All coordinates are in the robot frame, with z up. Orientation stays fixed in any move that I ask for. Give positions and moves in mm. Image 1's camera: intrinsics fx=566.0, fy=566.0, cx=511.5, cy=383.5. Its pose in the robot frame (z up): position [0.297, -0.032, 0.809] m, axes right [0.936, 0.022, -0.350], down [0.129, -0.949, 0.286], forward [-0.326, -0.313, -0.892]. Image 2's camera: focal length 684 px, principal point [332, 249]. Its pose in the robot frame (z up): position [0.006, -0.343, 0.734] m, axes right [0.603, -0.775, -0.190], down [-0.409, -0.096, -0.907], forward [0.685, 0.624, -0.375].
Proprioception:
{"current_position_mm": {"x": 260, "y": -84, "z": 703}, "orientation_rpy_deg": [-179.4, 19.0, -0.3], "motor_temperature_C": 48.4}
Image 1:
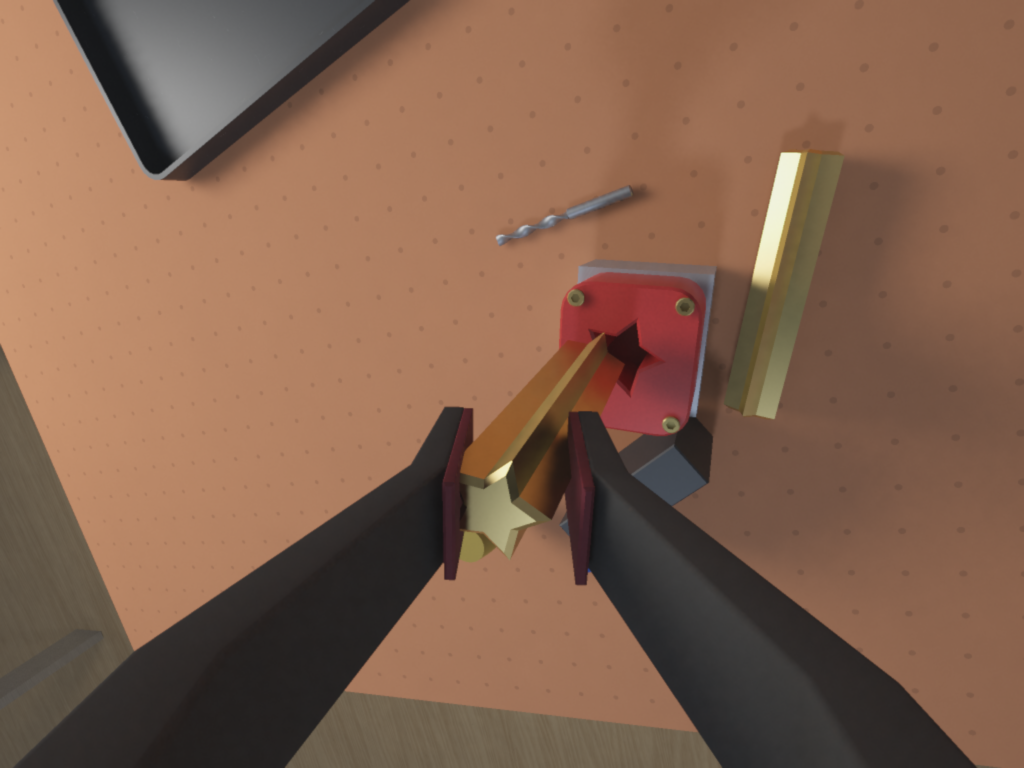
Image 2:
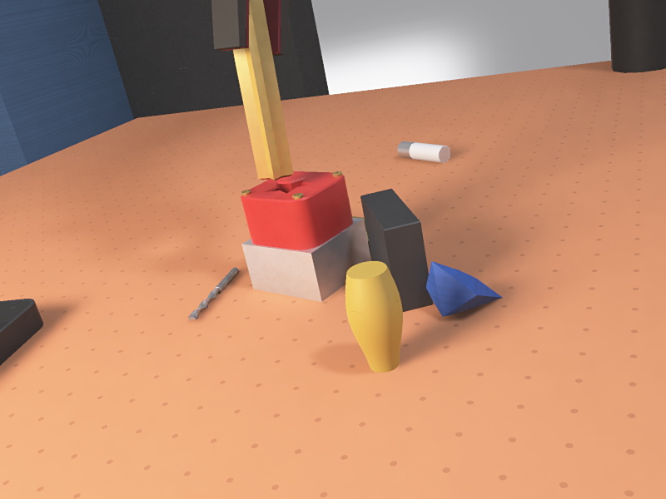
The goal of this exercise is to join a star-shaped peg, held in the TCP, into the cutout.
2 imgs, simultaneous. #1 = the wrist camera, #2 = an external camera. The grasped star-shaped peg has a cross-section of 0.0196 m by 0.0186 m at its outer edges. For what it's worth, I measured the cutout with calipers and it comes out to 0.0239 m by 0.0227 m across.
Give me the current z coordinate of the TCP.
703 mm

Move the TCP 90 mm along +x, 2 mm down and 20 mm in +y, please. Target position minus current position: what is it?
{"x": 90, "y": 20, "z": -2}
